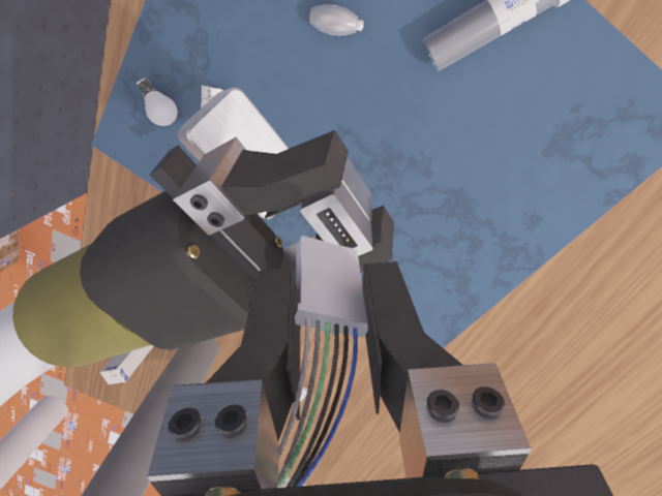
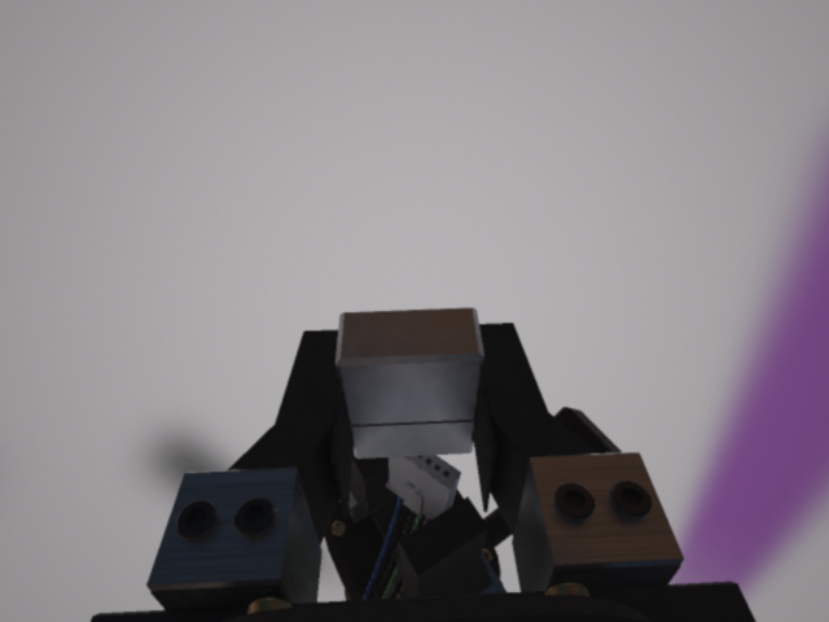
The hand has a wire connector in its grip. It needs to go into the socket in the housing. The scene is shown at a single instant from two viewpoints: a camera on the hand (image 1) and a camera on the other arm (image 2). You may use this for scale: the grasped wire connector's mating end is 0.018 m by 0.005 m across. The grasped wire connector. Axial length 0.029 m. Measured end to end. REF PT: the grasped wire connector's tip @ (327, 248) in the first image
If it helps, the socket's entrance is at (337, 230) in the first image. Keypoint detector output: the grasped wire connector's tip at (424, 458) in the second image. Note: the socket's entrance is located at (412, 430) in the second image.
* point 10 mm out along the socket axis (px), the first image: (335, 250)
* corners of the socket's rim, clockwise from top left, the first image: (315, 213), (329, 207), (358, 246), (344, 252)
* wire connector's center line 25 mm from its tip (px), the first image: (331, 310)
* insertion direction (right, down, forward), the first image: [0.06, -0.65, 0.76]
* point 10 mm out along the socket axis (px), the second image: (413, 451)
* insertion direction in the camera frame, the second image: [-0.01, -0.70, -0.72]
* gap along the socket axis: 10.2 mm
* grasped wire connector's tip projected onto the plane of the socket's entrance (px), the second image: (424, 436)
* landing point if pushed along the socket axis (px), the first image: (329, 227)
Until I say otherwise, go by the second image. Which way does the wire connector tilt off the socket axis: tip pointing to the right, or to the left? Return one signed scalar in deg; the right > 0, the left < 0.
2.5
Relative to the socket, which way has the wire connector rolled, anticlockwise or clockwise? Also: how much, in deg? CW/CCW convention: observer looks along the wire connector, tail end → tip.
anticlockwise, 37.4°
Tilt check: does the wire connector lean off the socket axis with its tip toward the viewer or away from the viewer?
toward
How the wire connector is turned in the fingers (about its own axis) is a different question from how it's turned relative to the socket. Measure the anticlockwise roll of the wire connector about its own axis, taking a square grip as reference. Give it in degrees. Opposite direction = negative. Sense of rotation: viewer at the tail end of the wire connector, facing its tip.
-23.2
